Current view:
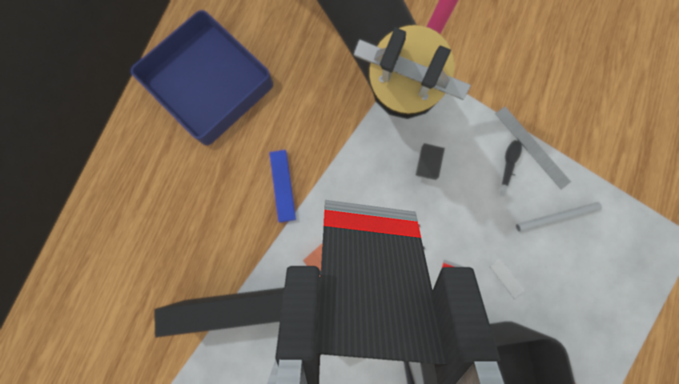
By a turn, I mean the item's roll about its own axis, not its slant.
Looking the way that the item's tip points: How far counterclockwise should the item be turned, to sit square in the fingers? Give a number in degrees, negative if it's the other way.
10
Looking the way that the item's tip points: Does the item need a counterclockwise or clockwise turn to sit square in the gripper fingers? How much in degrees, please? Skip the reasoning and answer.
Counterclockwise, 10°
